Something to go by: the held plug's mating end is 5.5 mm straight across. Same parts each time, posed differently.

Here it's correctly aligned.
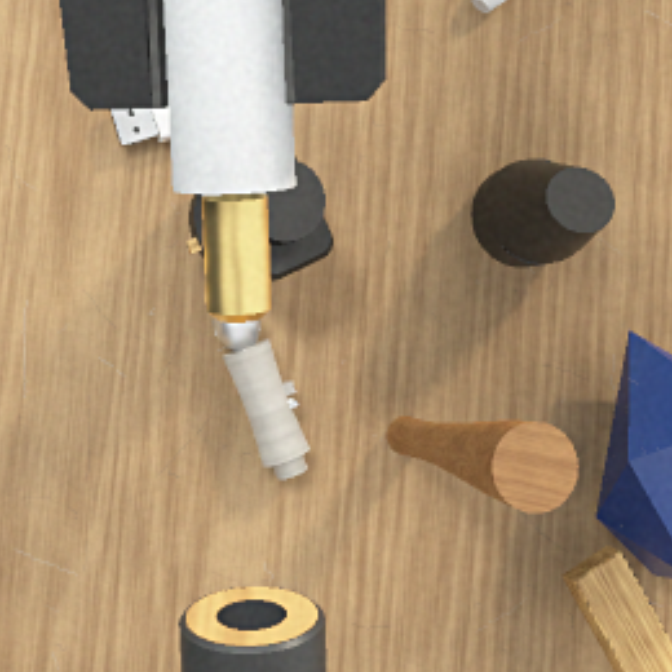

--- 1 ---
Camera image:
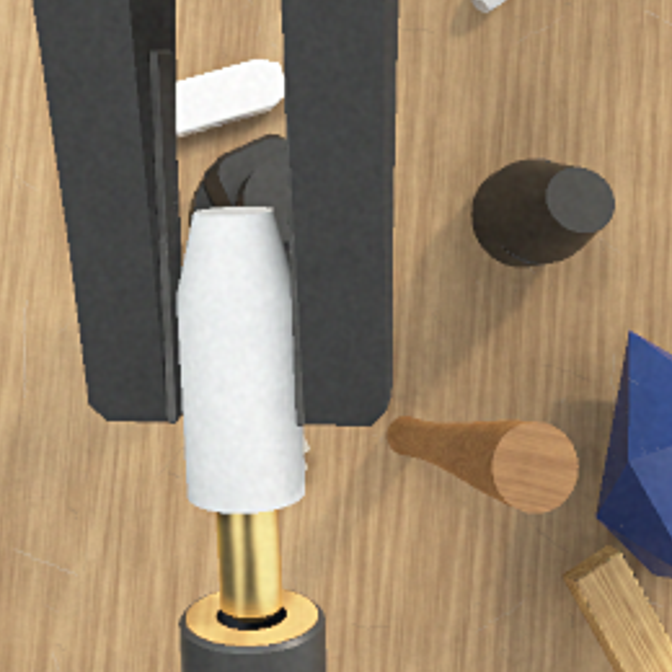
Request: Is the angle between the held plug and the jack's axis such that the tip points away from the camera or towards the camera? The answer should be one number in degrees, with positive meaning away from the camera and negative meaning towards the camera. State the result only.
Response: 0

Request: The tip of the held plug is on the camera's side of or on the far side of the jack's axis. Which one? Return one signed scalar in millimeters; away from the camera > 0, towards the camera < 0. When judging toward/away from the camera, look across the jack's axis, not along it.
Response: +0.1

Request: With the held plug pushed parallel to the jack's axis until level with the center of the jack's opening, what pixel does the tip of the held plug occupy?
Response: (252, 614)

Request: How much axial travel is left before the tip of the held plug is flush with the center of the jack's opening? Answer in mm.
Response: 0.2 mm

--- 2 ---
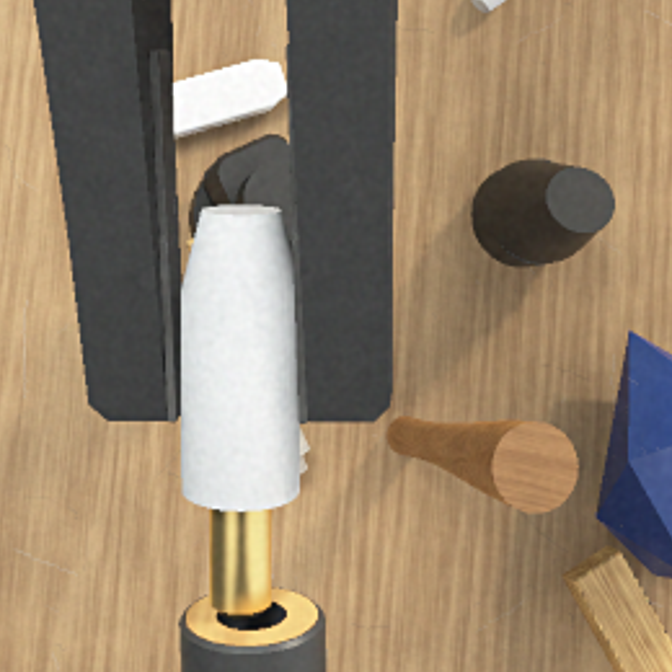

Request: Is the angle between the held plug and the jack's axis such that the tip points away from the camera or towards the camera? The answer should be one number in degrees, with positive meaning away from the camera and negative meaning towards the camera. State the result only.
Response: +1

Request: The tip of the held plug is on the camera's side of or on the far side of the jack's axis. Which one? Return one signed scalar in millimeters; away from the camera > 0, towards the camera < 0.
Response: +0.8

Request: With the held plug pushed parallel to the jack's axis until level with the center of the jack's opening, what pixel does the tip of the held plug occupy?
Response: (240, 611)

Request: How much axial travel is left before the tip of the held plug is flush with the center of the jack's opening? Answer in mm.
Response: 0.2 mm

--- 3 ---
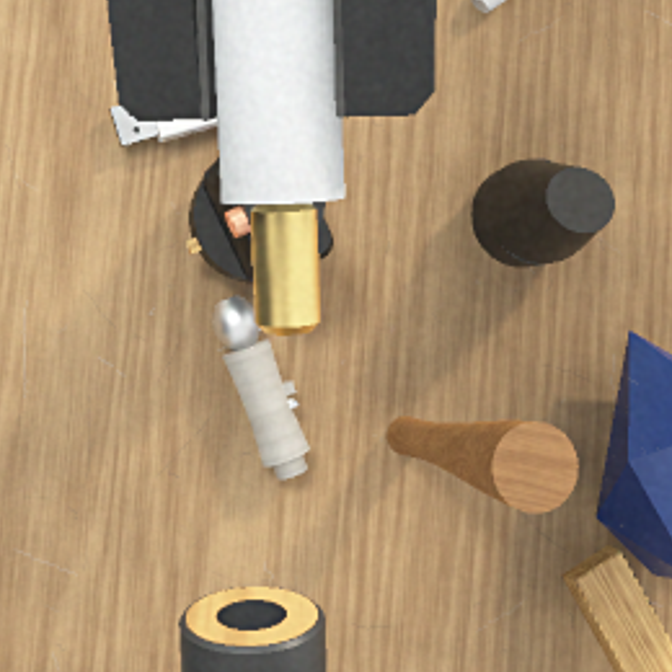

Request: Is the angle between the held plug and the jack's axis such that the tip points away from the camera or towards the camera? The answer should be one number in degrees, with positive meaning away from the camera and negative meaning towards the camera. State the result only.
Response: -3

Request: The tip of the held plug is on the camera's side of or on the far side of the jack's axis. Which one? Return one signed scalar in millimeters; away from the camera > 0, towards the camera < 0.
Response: -0.9

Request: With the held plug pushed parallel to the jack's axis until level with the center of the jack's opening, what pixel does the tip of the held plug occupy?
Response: (298, 618)

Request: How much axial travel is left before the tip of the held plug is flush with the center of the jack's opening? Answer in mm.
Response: 25.4 mm

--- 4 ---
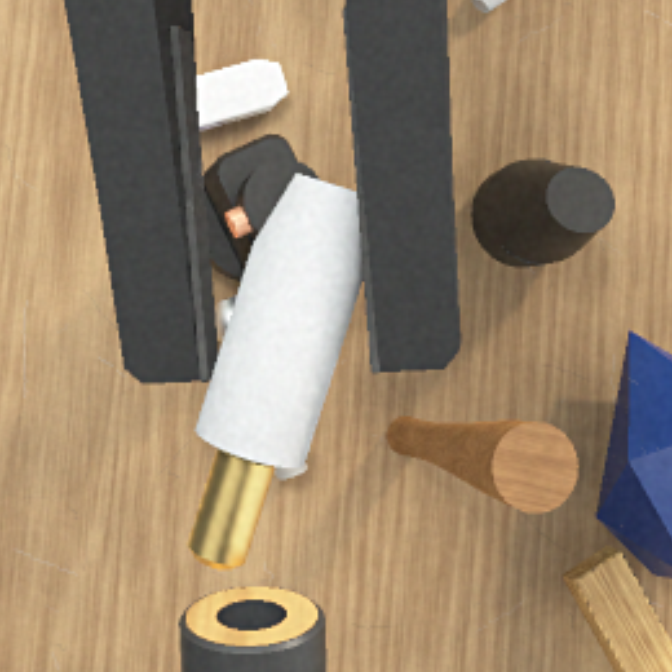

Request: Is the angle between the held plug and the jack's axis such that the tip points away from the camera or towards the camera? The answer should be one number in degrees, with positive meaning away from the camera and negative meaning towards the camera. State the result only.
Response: -3

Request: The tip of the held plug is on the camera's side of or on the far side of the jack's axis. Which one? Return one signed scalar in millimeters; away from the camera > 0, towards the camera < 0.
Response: +3.7

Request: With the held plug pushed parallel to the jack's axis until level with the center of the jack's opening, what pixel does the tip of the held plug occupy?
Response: (215, 598)

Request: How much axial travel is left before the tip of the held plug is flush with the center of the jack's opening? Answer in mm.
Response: 3.6 mm

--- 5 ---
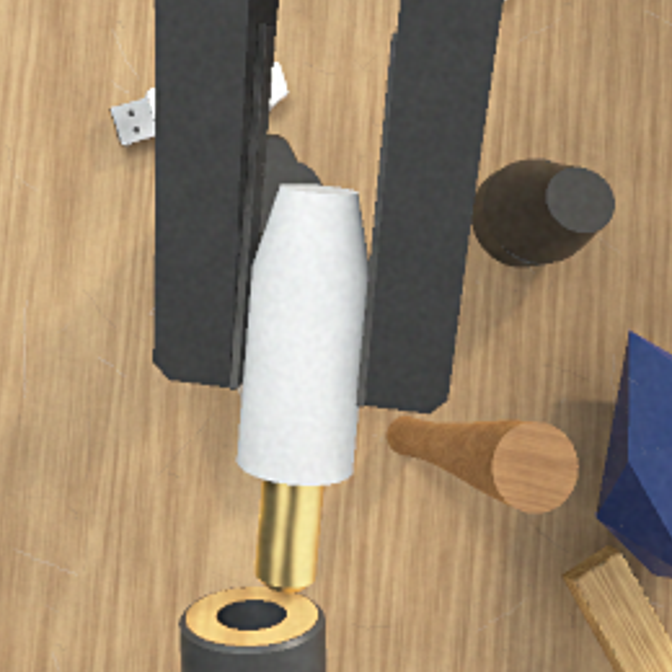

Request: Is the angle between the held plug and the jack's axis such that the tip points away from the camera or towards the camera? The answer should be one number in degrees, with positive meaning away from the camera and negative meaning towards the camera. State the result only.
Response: 0

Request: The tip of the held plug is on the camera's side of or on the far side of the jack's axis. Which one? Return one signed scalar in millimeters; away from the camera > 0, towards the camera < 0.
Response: +2.4

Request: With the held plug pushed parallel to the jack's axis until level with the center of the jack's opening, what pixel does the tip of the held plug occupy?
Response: (284, 601)

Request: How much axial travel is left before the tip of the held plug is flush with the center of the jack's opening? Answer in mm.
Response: 1.7 mm

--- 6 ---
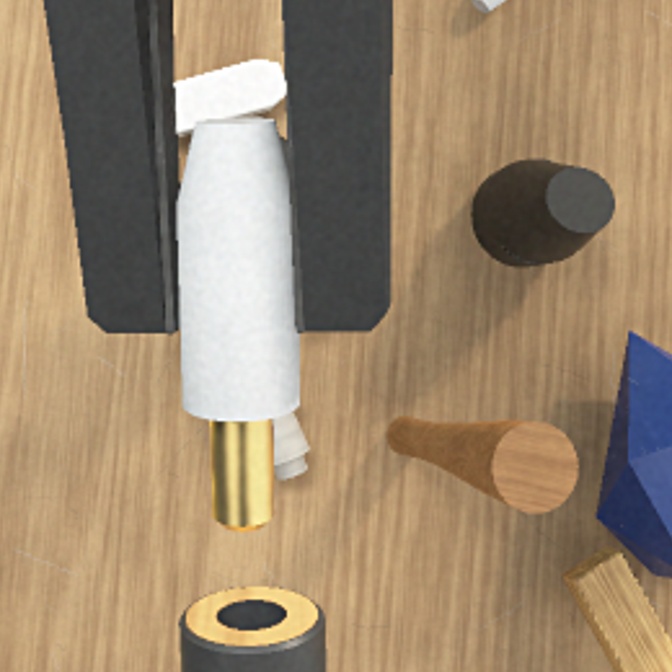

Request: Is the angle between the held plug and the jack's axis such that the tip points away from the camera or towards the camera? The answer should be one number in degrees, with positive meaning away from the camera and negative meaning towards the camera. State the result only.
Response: +2

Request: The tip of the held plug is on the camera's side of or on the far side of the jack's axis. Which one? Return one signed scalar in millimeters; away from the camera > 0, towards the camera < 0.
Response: +2.2

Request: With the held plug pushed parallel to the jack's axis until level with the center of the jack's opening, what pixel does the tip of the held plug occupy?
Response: (247, 604)

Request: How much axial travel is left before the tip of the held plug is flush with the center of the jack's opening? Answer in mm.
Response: 7.6 mm

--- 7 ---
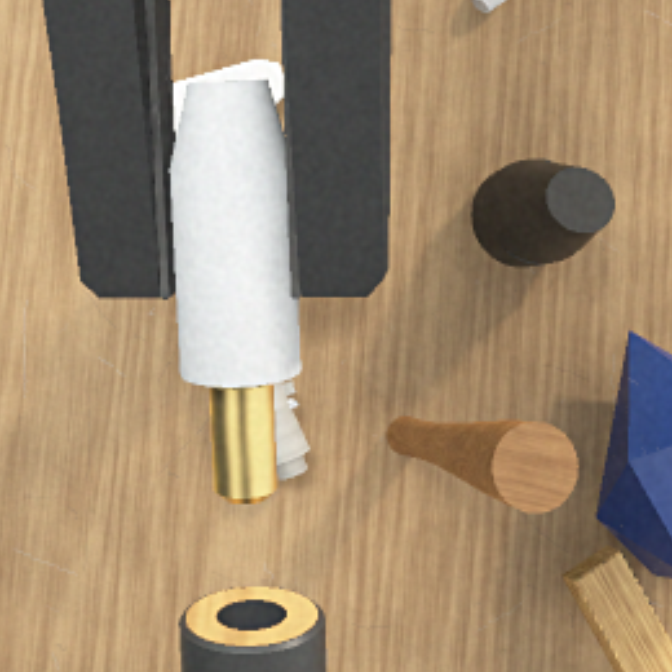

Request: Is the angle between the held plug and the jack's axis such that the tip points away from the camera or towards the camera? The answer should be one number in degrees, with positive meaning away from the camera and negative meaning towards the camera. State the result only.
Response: 0

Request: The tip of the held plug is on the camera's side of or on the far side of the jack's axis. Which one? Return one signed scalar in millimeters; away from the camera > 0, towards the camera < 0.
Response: -0.3

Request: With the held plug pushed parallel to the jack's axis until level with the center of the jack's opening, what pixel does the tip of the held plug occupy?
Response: (250, 616)

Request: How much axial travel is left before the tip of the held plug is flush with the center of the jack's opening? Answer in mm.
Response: 10.9 mm
